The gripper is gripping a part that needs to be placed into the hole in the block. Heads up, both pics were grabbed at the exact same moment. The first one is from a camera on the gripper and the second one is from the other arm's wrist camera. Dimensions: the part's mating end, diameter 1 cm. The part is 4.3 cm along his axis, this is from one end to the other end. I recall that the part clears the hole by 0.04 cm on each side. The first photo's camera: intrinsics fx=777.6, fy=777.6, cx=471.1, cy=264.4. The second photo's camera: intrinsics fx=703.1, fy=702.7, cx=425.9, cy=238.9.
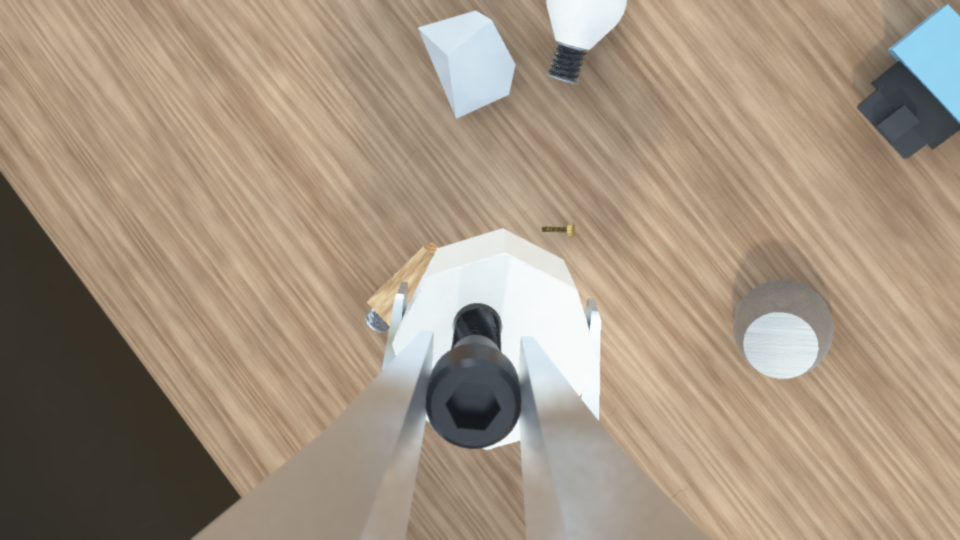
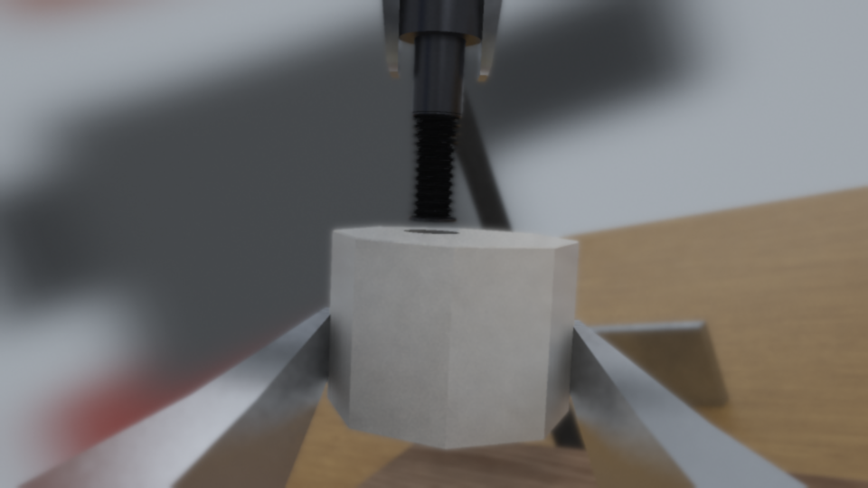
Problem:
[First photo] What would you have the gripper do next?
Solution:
It's lined up and straight, so guide it straight in.
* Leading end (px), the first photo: (477, 329)
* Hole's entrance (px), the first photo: (477, 326)
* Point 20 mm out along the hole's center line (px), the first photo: (475, 356)
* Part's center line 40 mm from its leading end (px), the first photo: (473, 399)
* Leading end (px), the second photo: (432, 221)
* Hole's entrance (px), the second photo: (431, 231)
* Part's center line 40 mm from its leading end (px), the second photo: (441, 7)
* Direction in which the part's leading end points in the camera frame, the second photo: [-0.04, 1.00, 0.08]
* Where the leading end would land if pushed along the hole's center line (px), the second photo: (431, 231)
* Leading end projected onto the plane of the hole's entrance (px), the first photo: (477, 326)
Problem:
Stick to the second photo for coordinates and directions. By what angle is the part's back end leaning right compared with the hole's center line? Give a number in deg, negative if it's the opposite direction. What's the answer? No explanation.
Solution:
0
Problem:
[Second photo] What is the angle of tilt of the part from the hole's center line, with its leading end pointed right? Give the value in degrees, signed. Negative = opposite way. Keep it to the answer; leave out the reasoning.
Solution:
0
